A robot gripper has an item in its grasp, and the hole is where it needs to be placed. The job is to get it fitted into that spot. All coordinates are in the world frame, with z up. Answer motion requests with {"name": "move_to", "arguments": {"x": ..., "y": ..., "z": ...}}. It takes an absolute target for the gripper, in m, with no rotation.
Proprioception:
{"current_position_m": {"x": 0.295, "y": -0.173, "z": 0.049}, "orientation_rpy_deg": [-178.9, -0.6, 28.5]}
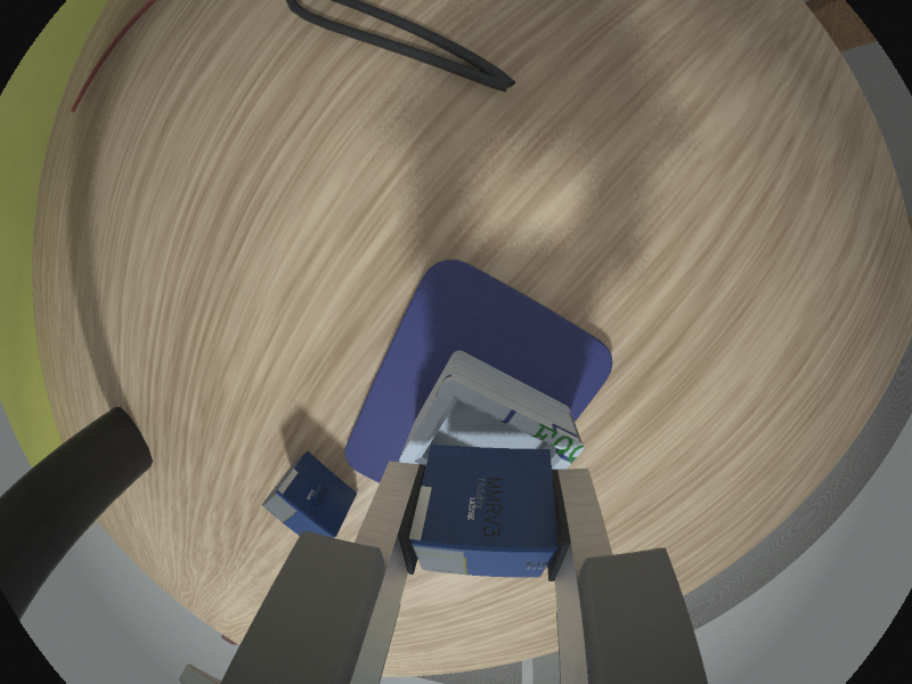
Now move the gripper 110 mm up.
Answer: {"name": "move_to", "arguments": {"x": 0.295, "y": -0.173, "z": 0.159}}

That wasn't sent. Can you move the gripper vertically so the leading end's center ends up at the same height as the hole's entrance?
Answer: {"name": "move_to", "arguments": {"x": 0.295, "y": -0.173, "z": 0.043}}
